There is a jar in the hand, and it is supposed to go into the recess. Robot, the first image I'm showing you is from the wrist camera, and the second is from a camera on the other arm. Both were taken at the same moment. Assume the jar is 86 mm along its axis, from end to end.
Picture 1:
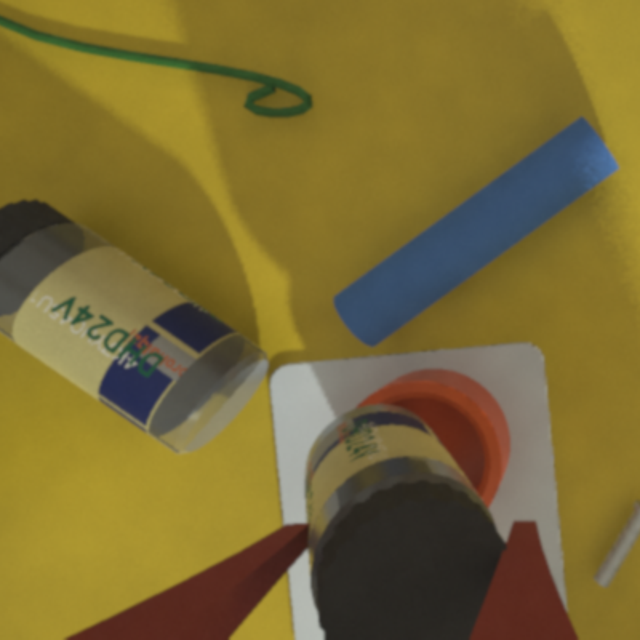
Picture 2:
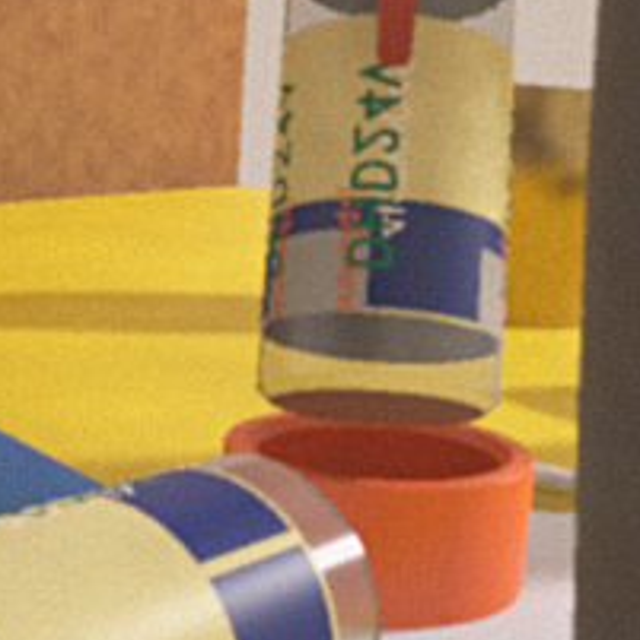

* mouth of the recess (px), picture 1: (417, 464)
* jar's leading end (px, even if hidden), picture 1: (374, 467)
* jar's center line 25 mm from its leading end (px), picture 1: (383, 494)
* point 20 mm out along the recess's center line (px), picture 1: (400, 484)
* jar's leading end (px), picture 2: (376, 408)
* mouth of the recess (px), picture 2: (379, 444)
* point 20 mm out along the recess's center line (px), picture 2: (387, 325)
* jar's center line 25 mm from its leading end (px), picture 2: (386, 255)
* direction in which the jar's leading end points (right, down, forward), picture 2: [-0.07, 0.99, -0.10]
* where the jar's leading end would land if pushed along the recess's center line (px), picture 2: (372, 460)
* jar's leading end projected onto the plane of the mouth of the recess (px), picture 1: (382, 459)
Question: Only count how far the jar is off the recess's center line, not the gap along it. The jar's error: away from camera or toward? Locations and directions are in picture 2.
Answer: Toward the camera.
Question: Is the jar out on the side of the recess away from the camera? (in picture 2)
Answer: No
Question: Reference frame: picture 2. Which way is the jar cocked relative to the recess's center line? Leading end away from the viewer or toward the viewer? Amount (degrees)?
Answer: 22.2° toward
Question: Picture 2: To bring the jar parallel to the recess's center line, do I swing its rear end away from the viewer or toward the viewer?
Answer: toward
